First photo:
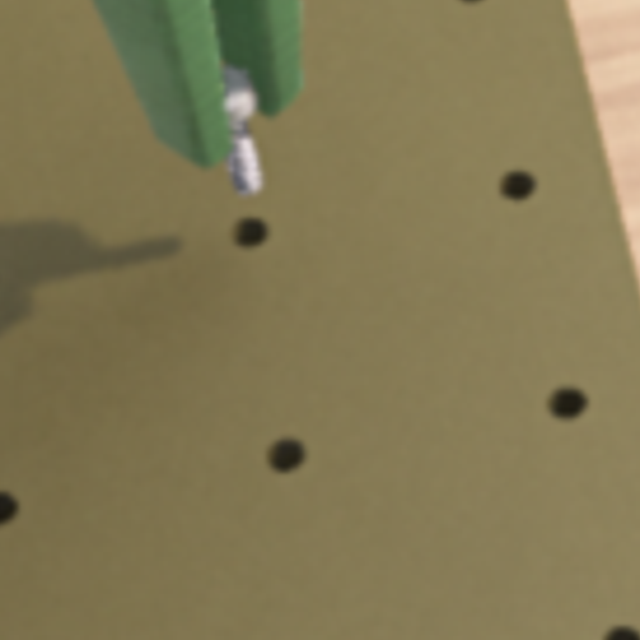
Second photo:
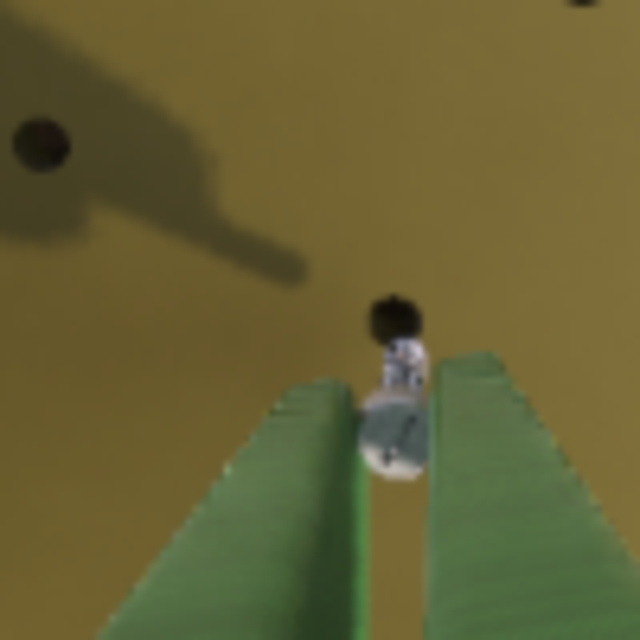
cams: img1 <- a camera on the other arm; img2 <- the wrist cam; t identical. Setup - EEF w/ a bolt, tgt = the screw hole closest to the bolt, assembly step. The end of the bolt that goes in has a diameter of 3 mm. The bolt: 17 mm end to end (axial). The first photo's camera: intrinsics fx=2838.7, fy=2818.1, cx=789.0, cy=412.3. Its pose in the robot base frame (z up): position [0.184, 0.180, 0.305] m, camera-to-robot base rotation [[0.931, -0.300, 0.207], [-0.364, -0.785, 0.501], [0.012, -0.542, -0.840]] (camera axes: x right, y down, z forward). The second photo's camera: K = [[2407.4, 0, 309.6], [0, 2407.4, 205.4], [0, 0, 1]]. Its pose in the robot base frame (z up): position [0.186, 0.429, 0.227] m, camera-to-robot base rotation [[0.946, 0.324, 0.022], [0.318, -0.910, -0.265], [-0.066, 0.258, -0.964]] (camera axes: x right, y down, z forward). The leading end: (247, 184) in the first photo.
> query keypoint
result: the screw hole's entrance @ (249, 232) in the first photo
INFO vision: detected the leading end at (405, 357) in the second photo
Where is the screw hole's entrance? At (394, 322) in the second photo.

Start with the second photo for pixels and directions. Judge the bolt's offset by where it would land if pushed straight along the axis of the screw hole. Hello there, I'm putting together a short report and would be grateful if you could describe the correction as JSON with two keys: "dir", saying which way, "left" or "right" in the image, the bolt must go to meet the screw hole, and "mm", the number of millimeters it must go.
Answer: {"dir": "left", "mm": 1.0}
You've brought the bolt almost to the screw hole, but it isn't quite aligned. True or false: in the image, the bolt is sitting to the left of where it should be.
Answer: False
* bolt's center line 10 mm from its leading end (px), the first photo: (233, 126)
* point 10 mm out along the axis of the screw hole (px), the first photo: (235, 177)
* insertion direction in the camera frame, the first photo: [-0.01, 0.54, 0.84]
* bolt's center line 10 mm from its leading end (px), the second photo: (400, 404)
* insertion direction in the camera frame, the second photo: [0.07, -0.26, 0.96]
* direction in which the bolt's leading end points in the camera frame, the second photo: [0.07, -0.26, 0.96]
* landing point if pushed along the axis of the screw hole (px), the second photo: (408, 324)
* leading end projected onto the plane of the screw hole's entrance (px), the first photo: (257, 227)
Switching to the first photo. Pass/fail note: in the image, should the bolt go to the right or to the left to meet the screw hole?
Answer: To the left
